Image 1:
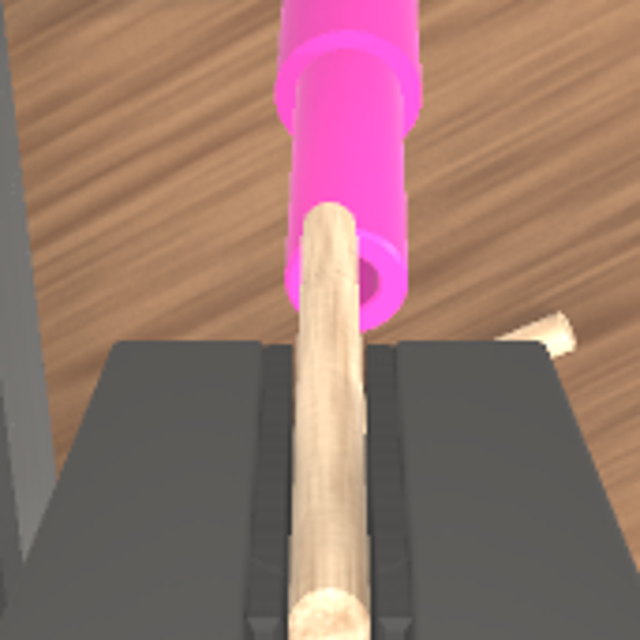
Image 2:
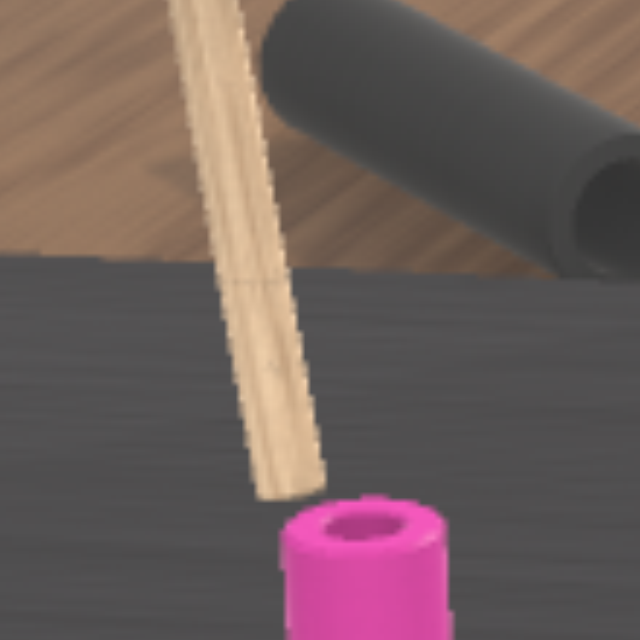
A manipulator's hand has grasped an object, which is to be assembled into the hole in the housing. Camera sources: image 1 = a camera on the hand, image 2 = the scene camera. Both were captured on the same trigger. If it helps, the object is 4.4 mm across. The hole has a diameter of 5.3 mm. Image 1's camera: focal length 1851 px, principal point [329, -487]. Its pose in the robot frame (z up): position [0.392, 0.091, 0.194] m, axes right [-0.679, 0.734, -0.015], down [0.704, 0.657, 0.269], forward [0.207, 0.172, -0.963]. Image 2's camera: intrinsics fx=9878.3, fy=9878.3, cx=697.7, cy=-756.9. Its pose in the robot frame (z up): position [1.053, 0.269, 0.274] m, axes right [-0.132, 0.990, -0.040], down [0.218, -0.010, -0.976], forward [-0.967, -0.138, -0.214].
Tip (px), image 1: [329, 227]
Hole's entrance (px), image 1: [346, 284]
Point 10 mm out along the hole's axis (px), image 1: [345, 369]
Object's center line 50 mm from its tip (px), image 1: [329, 575]
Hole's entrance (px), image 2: [363, 524]
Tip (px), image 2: [292, 495]
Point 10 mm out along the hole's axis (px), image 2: [355, 374]
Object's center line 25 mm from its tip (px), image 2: [222, 109]
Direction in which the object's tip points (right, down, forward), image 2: [0.18, 0.98, -0.02]
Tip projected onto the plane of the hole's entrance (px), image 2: [293, 505]
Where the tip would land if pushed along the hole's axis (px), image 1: [329, 222]

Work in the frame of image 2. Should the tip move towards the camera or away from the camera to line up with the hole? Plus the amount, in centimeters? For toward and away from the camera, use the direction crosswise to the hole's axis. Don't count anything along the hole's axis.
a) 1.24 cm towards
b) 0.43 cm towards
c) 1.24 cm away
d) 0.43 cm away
b

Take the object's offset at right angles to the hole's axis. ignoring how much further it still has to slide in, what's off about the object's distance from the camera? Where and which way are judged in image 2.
it's too far

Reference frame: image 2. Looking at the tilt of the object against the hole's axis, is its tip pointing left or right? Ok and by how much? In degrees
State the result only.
Right, 7.5 deg

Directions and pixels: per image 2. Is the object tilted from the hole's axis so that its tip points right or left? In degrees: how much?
Right, 7.5 deg

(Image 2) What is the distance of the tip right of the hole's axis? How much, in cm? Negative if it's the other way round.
-0.44

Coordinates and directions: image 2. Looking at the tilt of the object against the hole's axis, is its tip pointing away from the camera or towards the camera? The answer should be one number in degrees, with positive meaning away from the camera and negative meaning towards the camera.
-13.7

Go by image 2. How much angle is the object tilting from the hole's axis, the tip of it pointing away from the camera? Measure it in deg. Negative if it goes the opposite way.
-13.7

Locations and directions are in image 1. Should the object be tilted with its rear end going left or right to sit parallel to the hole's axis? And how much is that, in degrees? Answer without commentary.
Left, 0.7 deg
